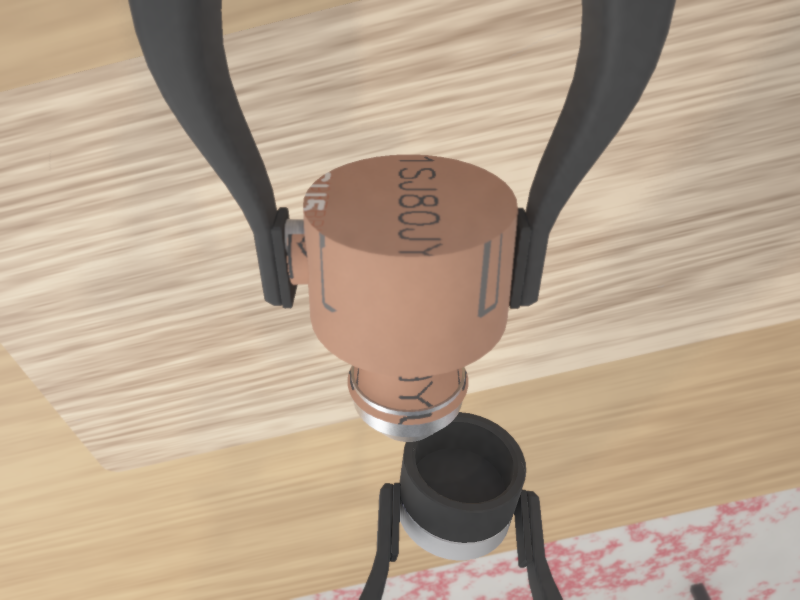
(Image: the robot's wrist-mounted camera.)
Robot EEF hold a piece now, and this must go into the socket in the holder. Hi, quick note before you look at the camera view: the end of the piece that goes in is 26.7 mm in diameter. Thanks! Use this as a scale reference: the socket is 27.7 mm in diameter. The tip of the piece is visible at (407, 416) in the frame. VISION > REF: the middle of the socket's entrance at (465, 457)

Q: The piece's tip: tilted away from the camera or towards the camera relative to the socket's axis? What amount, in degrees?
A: 1° away
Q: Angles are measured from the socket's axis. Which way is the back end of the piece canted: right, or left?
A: It's canted left.
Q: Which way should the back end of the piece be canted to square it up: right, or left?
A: It should be canted right.
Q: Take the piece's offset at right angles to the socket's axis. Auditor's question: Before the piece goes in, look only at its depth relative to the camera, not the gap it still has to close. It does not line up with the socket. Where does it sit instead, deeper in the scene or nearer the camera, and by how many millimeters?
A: Nearer the camera, 8 mm
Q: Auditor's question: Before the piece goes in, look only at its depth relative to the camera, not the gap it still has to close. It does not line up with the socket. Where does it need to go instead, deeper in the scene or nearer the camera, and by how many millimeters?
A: Deeper in the scene, 8 mm
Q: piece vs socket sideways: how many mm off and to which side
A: 17 mm, left
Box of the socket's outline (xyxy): [415, 419, 514, 500]
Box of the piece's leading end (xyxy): [375, 392, 439, 441]
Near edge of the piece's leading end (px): (401, 441)
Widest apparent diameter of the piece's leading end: 65 px
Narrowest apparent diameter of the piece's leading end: 49 px
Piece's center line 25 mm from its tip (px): (408, 340)
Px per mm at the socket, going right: 3.6
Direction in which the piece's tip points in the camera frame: [0.00, 0.80, 0.61]
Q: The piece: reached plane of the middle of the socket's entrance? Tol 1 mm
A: No
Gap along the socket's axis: 20 mm
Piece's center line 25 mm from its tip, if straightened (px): (417, 341)
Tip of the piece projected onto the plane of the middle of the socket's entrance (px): (400, 467)
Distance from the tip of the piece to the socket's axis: 18 mm
